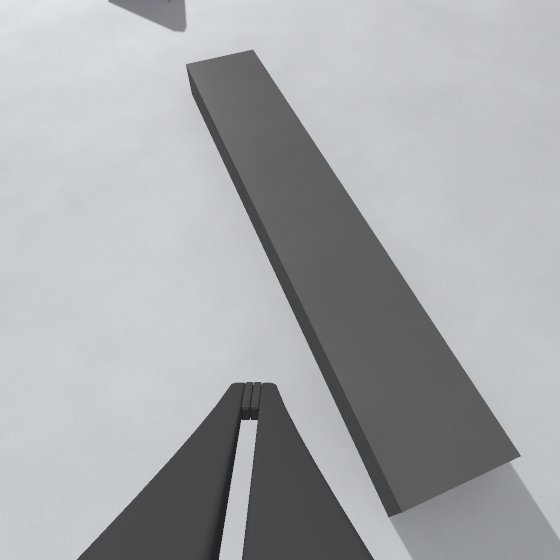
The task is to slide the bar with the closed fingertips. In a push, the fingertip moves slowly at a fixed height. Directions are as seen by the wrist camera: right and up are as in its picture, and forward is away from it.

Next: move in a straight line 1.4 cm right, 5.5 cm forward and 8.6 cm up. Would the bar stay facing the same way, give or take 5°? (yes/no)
yes
